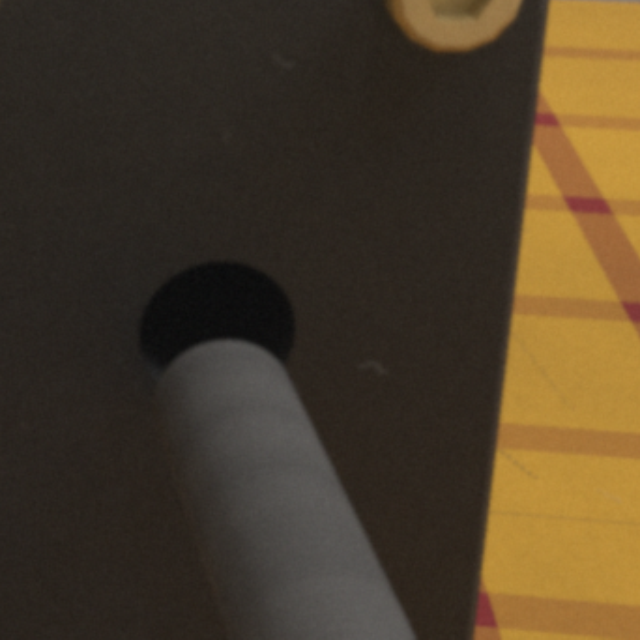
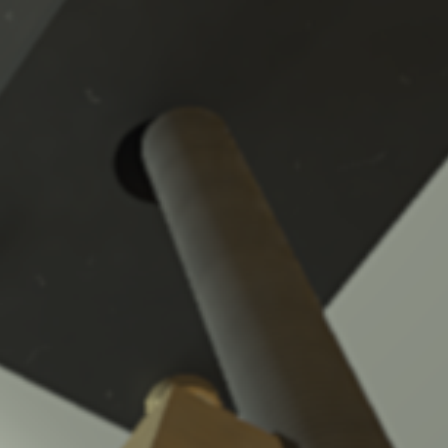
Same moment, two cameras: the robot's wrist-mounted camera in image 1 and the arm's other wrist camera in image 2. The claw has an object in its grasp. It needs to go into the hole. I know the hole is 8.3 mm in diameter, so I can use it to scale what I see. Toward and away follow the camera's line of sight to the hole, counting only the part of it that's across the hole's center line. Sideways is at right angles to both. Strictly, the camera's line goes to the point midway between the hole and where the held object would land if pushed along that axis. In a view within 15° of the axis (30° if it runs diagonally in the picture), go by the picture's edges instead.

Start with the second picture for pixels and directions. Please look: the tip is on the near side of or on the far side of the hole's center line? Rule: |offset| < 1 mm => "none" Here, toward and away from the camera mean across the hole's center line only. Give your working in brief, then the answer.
The second picture: tip at (187, 146), hole at (162, 161)
The first picture: tip at (222, 403), hole at (217, 332)
Let g be the gap along the axis, d the offset away from the second picture's camera, and s the offset to the right in the second picture
s ≈ 2.4 mm
In the second picture it looks -0.5 mm out along the axis: 0.53 g + 0.85 d - 0.02 s = -0.5
In the first picture it looks 3.4 mm out along the axis: 0.5 g - 0.76 d + 0.42 s = 3.4
Solving: g = 2.0 mm, d = -1.8 mm
Final answer: near side
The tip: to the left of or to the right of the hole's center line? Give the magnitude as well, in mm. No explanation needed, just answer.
right, 2.4 mm
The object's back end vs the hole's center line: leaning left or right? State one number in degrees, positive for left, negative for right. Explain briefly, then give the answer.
Tip at (187, 146)
30 mm back along its center line: (297, 394)
If it were straight, that would be at (294, 397)
The difference has a component of 4.1 px right
At about 16.97 px/mm, that's 4.1 / 16.97 = 0.2 mm
Its back end leans asin(0.2 / 30) = 0° that way
Final answer: 0
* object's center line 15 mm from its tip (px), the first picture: (292, 573)
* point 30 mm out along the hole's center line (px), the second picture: (256, 409)
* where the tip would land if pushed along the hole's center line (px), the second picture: (181, 134)
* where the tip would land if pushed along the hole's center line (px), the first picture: (214, 383)
